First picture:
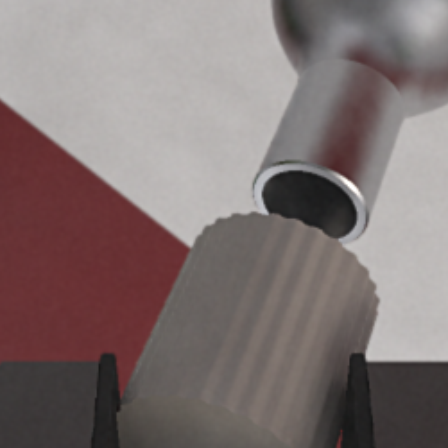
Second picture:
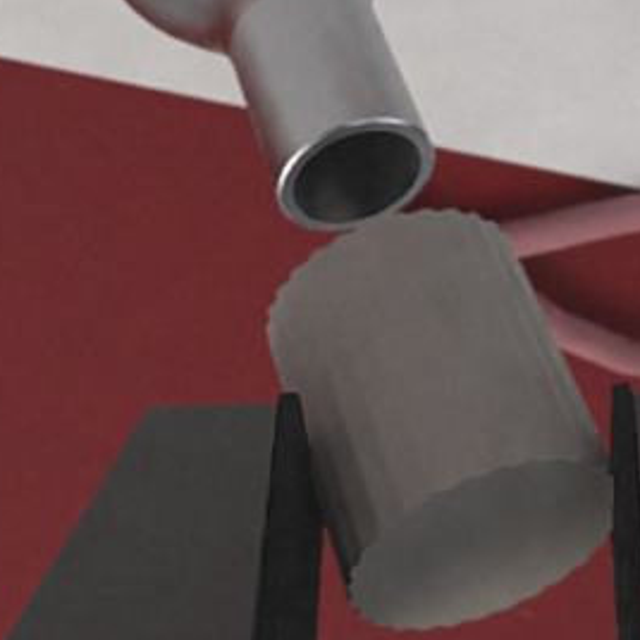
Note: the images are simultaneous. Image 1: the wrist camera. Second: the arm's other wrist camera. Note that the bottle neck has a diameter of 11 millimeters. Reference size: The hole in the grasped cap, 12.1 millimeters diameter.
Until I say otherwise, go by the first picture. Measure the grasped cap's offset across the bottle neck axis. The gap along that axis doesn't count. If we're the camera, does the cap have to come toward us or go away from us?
away from us

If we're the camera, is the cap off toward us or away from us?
toward us
